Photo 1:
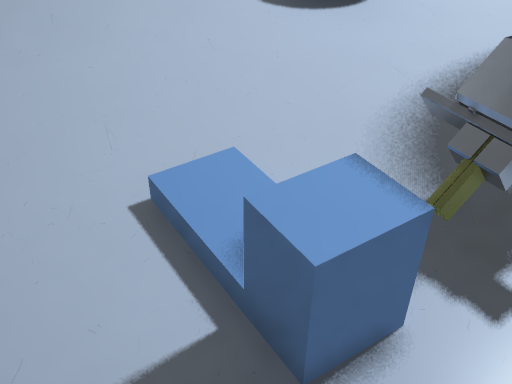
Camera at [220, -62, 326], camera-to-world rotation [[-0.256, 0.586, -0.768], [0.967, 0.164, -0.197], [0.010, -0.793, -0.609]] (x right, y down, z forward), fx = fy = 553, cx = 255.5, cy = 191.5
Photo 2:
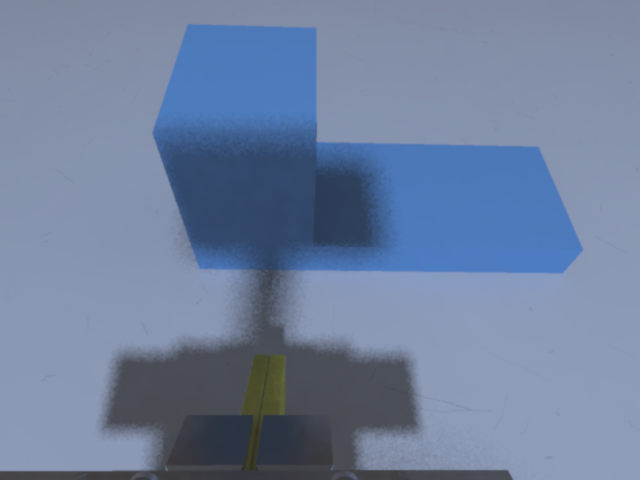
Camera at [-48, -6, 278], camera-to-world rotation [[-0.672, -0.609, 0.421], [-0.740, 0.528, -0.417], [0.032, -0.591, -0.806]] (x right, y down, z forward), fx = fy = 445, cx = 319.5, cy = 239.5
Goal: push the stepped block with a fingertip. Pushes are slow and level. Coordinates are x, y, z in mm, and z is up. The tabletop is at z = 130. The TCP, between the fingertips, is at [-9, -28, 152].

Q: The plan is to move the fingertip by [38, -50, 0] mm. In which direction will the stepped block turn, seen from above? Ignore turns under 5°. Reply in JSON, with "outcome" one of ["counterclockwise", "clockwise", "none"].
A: {"outcome": "none"}
